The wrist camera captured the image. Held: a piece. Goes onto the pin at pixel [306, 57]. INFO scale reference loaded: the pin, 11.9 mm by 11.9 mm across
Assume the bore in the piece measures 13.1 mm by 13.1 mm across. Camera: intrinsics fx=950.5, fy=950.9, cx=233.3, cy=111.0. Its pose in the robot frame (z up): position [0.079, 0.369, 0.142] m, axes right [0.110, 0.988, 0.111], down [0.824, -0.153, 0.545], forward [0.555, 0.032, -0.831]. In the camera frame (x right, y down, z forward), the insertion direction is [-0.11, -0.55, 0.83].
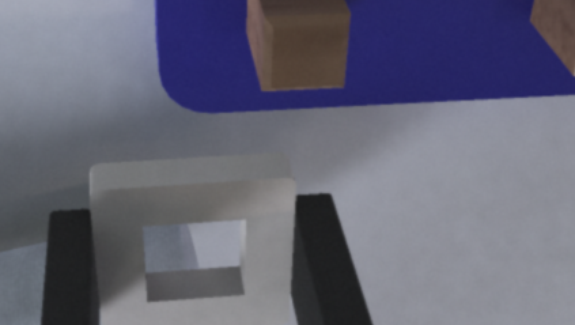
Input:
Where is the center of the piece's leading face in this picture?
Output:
(192, 233)
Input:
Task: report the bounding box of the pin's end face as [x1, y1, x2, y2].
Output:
[270, 24, 343, 88]
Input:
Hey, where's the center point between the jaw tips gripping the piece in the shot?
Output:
(192, 240)
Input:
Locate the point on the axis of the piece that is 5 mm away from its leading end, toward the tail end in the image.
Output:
(194, 258)
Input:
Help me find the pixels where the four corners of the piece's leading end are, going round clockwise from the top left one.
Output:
(89, 162), (289, 150), (282, 295), (103, 308)
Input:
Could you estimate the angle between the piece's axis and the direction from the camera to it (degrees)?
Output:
41°
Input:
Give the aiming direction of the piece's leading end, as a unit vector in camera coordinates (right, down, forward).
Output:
[-0.11, -0.55, 0.83]
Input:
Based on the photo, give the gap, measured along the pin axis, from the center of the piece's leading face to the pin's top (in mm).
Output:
13.3 mm
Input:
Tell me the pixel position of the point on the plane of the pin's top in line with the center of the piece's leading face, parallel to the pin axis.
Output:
(185, 174)
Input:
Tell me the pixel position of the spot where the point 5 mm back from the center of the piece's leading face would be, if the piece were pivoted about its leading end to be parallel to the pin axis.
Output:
(194, 258)
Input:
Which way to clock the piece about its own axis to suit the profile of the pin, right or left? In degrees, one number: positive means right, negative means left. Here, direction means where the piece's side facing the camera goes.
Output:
0
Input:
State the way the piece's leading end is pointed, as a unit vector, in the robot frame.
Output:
[0.00, 0.00, -1.00]
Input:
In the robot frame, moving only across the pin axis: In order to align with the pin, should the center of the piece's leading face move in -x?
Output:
Yes
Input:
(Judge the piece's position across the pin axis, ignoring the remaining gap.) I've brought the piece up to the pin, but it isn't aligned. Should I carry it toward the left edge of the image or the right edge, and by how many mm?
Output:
The right edge, 20.5 mm
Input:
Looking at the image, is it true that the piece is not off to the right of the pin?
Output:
Yes
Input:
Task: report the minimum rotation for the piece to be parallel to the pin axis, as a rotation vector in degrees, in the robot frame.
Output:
[0, 0, 0]
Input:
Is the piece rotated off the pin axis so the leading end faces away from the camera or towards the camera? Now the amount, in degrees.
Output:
0°
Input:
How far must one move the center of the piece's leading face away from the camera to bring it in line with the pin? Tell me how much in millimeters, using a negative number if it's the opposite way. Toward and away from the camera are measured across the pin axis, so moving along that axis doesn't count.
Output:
-15.3
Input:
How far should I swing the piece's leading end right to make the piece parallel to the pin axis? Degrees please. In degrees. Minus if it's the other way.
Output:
0
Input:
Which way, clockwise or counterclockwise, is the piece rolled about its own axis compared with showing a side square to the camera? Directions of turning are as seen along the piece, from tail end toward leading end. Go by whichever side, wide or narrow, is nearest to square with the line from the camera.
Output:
Clockwise
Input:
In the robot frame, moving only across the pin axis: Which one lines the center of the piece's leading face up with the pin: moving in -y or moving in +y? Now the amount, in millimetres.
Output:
+y, 19.3 mm
